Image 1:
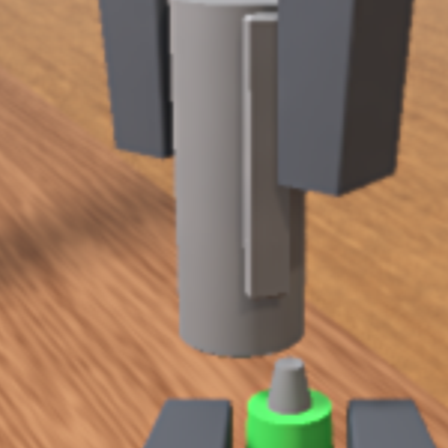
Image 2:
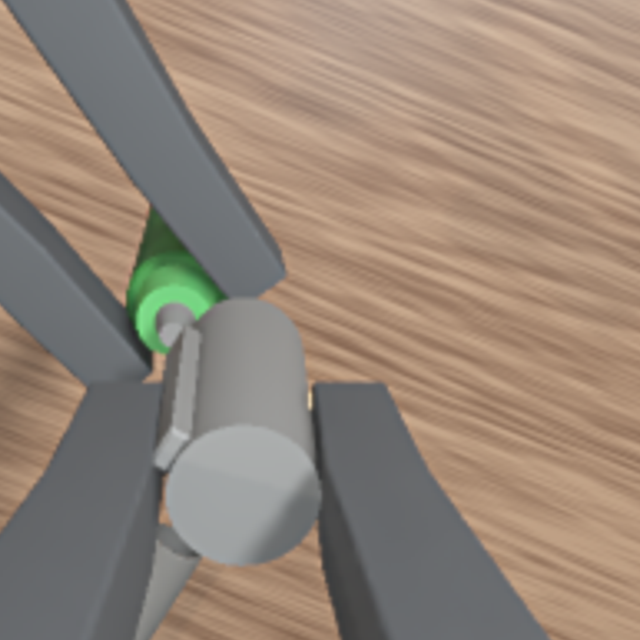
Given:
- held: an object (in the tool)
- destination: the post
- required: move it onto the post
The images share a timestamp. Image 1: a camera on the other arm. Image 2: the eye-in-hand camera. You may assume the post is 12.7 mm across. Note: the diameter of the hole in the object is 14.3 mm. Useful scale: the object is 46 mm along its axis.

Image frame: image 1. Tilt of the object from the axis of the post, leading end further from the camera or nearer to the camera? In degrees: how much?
0.3° nearer

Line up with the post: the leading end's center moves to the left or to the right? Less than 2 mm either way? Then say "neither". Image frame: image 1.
Right

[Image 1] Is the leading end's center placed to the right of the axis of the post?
No

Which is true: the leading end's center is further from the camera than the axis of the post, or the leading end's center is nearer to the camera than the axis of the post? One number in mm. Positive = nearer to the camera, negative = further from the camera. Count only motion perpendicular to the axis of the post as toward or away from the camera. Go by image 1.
-9

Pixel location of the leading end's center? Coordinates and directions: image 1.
[242, 333]

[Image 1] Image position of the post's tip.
[289, 363]

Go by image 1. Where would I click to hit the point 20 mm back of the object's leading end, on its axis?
[241, 195]

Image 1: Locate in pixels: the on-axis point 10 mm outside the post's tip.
[289, 294]

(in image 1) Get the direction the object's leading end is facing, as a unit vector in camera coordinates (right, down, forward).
[-0.01, 0.92, 0.40]

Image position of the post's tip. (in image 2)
[172, 335]

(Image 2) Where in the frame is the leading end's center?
[243, 354]

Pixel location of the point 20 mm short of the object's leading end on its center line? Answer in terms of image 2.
[243, 407]

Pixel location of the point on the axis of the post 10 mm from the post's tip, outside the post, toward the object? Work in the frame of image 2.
[169, 358]

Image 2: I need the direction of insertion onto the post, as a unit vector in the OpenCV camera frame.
[-0.02, -0.32, 0.95]

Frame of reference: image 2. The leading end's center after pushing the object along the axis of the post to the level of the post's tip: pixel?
[243, 352]

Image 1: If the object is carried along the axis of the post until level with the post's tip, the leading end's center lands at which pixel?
[242, 338]

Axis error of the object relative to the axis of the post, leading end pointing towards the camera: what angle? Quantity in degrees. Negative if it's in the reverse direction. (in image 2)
0.6
